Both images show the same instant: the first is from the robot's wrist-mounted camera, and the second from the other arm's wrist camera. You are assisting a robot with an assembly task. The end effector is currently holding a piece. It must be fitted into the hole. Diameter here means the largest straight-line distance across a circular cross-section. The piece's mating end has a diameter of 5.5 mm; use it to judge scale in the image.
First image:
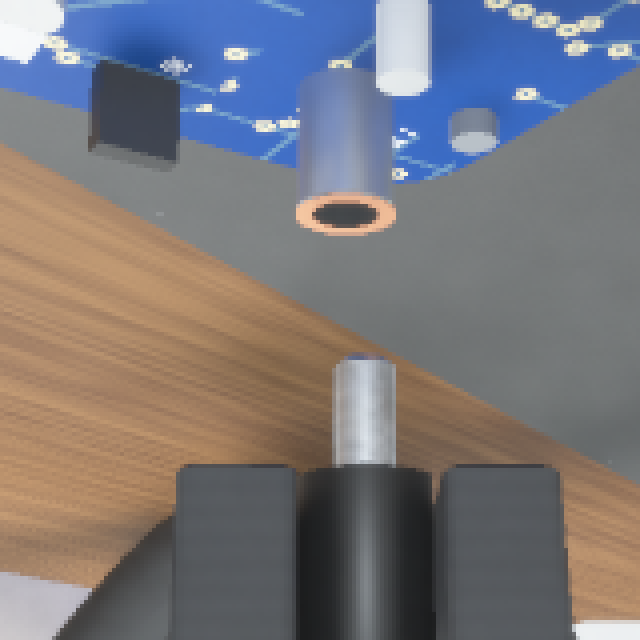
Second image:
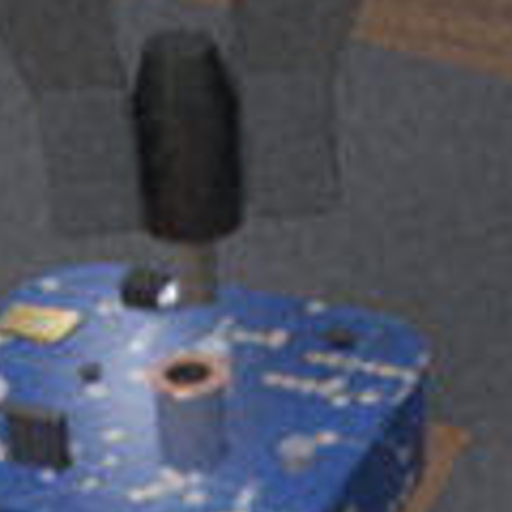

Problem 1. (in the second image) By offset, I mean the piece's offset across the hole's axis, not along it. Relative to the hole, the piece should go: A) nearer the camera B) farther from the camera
B
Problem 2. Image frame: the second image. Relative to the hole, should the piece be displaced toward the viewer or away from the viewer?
Away from the viewer
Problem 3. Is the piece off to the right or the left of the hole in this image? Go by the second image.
The right
